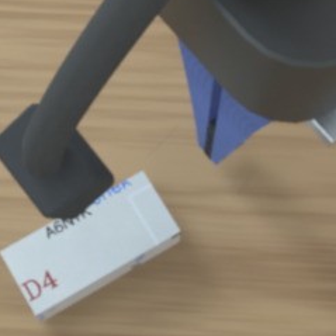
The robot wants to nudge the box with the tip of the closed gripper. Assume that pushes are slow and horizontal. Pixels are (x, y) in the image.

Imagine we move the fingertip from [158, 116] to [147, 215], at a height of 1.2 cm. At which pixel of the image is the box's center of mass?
[92, 246]

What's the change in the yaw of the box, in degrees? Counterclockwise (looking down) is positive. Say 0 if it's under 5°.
-18
